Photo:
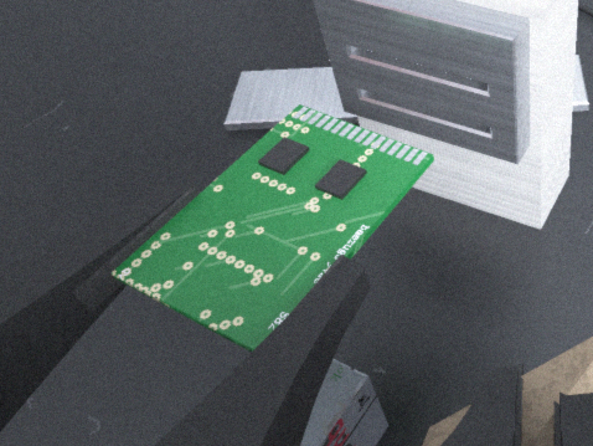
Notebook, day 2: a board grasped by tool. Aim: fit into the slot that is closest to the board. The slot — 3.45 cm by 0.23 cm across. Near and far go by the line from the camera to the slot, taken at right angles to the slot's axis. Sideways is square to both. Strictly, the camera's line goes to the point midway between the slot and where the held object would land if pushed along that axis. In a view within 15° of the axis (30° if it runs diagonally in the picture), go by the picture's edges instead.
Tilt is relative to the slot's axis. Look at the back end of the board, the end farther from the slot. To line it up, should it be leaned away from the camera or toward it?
Toward it
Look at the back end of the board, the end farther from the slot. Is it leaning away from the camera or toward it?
Away
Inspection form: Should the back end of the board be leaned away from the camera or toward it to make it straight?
The back end should be leaned 3° toward the camera.
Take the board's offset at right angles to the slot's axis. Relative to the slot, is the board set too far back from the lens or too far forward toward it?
Too far back from the lens, 2 mm.
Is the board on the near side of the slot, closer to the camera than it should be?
No
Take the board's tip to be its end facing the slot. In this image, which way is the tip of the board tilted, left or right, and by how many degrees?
Right, 4 degrees
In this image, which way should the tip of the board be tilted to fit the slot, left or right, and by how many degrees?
Left, 4 degrees
